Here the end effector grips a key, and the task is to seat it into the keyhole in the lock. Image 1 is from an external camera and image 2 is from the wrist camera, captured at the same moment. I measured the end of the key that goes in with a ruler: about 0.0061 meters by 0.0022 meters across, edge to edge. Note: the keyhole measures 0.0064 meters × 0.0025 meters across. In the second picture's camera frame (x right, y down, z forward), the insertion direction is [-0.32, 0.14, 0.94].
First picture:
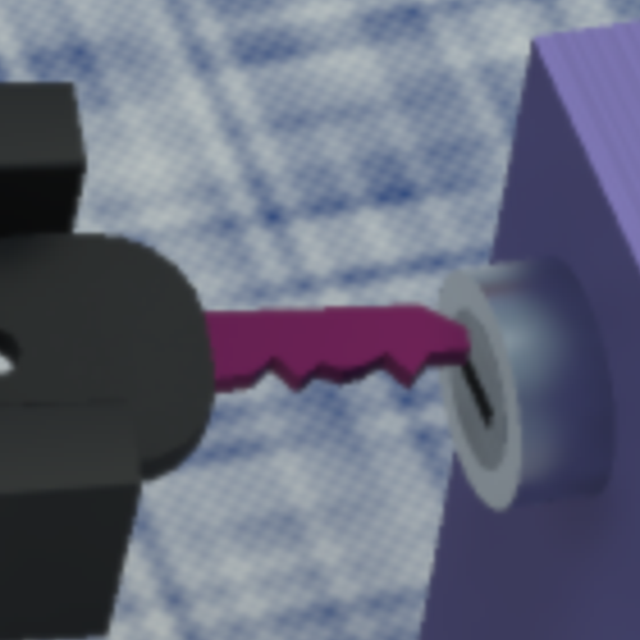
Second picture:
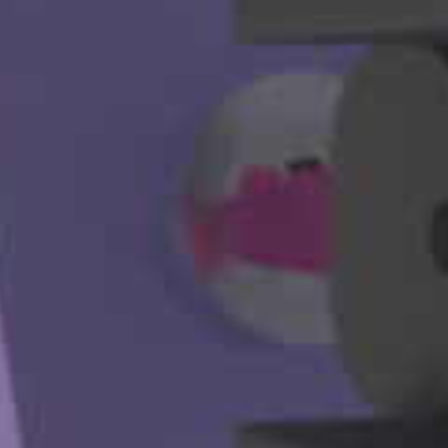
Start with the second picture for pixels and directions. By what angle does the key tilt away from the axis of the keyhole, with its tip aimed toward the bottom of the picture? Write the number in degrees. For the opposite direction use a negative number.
-8
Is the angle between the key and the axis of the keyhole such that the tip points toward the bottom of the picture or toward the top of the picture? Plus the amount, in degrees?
8° up
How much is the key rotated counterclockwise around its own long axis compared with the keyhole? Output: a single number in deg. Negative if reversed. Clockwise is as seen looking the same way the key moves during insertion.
-8
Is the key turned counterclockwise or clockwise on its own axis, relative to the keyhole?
clockwise
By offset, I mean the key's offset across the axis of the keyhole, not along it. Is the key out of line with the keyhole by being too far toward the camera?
Yes
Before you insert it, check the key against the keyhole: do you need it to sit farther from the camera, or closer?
Farther
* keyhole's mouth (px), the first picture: [477, 389]
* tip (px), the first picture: [466, 345]
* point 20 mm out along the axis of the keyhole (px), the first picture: [217, 430]
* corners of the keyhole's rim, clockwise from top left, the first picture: [465, 346], [494, 411], [489, 433], [461, 368]
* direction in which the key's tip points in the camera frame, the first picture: [1.00, -0.03, 0.00]
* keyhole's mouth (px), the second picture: [311, 207]
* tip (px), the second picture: [236, 211]
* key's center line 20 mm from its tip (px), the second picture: [359, 224]
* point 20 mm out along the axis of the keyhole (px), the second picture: [434, 169]
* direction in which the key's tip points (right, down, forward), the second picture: [-0.33, 0.00, 0.94]
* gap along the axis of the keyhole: 2 mm
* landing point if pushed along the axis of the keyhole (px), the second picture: [227, 214]
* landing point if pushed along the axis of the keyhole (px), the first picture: [489, 342]
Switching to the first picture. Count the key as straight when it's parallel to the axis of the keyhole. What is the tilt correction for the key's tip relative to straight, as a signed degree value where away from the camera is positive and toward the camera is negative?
+5°
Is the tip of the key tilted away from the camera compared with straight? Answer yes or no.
no
